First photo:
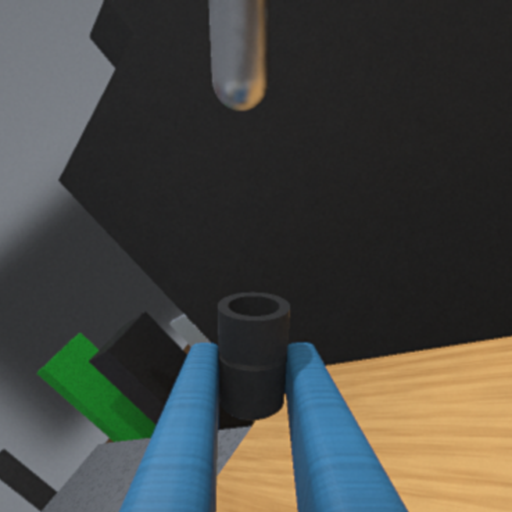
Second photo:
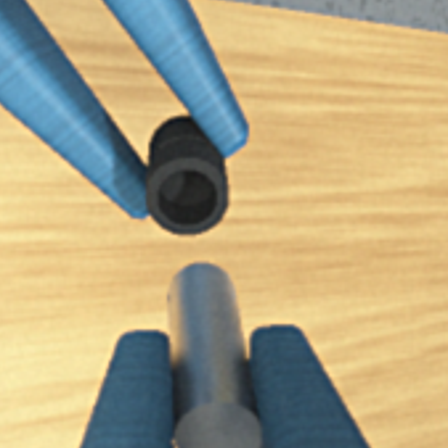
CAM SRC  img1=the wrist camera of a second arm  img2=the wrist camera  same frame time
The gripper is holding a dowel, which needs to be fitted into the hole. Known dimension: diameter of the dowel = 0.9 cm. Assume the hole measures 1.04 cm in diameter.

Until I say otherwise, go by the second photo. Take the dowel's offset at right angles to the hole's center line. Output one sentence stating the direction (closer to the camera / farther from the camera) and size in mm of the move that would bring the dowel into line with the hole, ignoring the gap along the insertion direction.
Move it 3 mm farther from the camera.
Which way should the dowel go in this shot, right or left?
It should go left.
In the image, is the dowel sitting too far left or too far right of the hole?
Right
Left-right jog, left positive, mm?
1 mm
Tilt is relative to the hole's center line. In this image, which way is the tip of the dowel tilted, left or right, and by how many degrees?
Left, 2 degrees
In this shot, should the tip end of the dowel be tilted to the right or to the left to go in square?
It should be tilted to the right.
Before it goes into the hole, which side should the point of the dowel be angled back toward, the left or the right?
It should be angled back toward the right.
